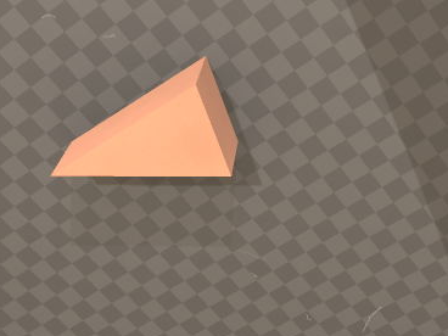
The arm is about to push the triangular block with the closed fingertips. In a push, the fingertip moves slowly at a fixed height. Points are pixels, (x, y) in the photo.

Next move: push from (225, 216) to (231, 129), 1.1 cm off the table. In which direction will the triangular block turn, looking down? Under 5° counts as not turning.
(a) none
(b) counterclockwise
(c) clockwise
b

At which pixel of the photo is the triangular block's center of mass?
(164, 129)

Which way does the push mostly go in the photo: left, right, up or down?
up
